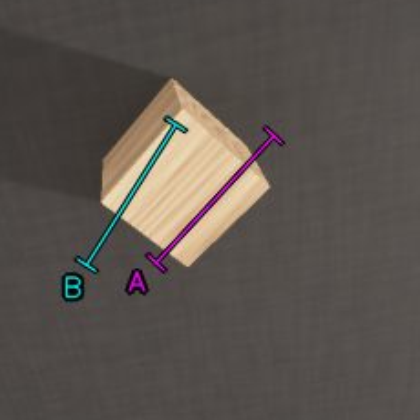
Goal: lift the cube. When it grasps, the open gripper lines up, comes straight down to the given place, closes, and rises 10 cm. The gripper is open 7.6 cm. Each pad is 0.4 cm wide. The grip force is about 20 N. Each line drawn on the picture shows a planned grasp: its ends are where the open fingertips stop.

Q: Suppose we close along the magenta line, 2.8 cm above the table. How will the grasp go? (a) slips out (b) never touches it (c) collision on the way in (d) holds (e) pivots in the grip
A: d
